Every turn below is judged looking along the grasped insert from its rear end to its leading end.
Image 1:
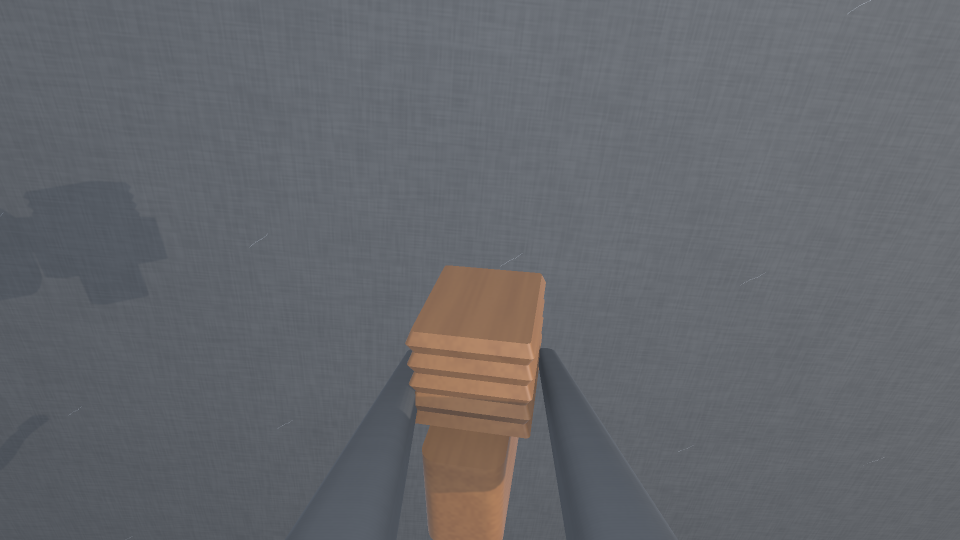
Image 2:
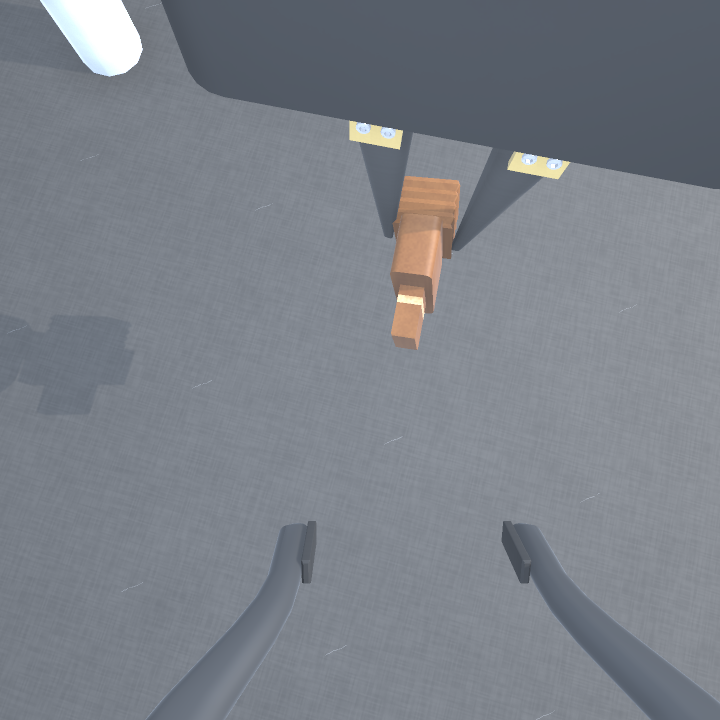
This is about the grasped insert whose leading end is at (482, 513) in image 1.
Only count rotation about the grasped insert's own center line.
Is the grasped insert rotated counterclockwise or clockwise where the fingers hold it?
clockwise

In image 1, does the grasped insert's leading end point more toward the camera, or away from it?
away
